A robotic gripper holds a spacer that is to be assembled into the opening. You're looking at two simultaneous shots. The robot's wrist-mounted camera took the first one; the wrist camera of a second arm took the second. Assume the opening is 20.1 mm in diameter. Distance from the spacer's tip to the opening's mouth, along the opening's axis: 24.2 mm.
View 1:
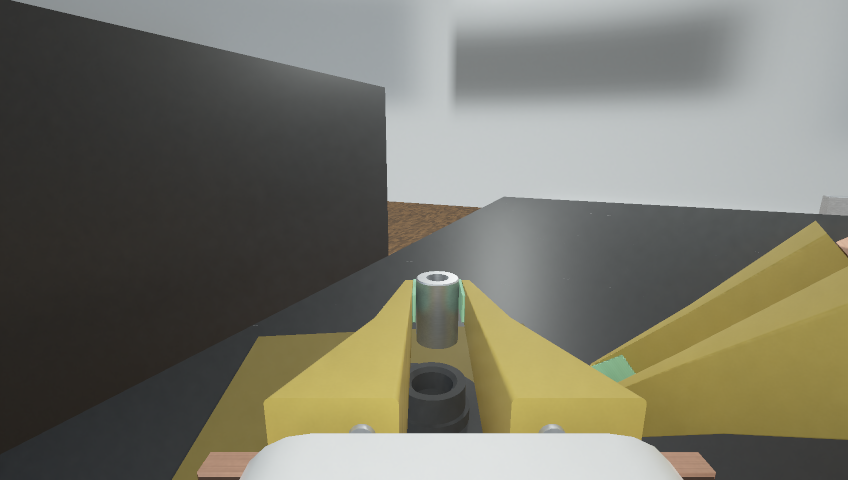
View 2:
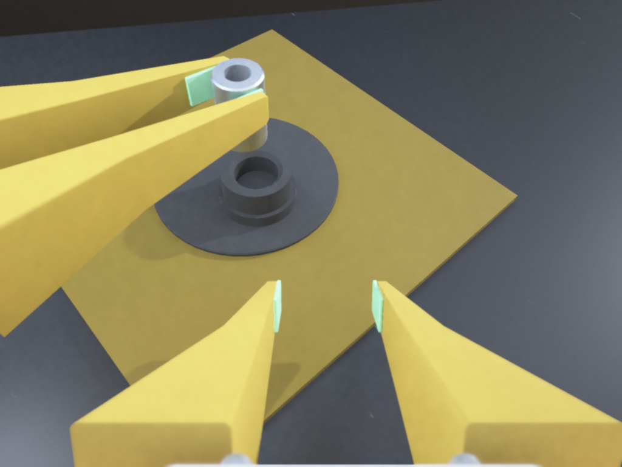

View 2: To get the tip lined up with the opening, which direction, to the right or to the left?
Right
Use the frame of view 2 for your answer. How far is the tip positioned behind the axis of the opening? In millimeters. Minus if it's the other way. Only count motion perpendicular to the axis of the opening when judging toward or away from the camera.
-4.1
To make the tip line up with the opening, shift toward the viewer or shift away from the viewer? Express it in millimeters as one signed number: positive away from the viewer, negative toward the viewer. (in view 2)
+4.1
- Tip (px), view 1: [436, 338]
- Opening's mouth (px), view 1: [432, 379]
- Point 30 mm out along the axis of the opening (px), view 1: [432, 322]
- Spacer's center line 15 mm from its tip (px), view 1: [437, 308]
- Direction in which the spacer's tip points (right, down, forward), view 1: [0.00, 0.97, 0.24]
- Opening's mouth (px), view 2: [255, 169]
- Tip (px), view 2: [244, 135]
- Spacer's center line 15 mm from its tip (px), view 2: [240, 105]
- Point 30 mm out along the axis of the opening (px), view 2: [251, 116]
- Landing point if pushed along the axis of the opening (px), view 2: [248, 176]
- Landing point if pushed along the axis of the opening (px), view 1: [436, 386]
